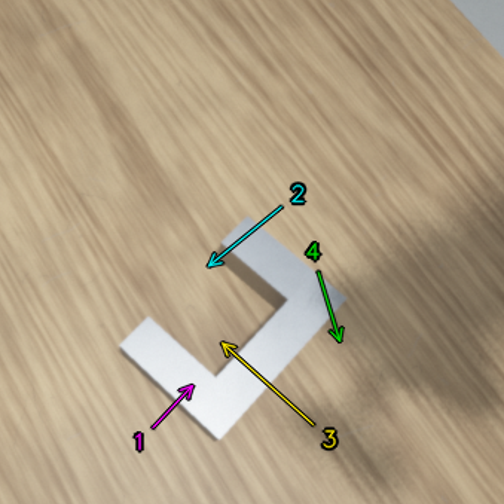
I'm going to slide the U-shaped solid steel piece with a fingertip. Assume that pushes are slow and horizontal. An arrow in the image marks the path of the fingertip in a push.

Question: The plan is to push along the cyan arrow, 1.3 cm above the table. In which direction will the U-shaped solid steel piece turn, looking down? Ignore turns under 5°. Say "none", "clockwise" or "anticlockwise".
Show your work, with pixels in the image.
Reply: The push goes from [281, 207] to [209, 265].
In the image, it goes mostly left.
The center of mass is at [240, 336].
The push's line passes above the center of mass.
Pushing left, above the center of mass, turns it counterclockwise.
Answer: anticlockwise
